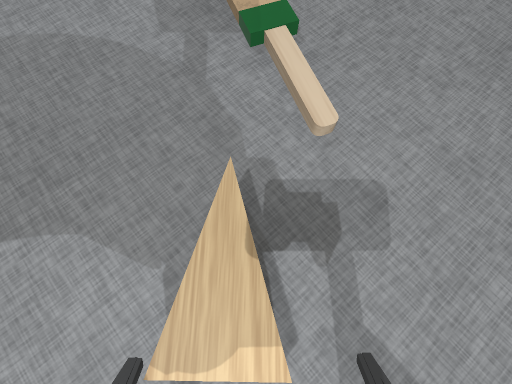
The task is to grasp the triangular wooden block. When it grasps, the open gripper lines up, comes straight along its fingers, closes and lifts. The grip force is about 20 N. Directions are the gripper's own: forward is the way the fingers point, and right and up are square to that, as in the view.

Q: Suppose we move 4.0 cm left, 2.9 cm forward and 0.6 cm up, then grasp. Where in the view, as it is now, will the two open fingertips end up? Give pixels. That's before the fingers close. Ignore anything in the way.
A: [79, 302] and [257, 299]

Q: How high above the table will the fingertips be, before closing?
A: 2.3 cm

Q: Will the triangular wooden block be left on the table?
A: Yes
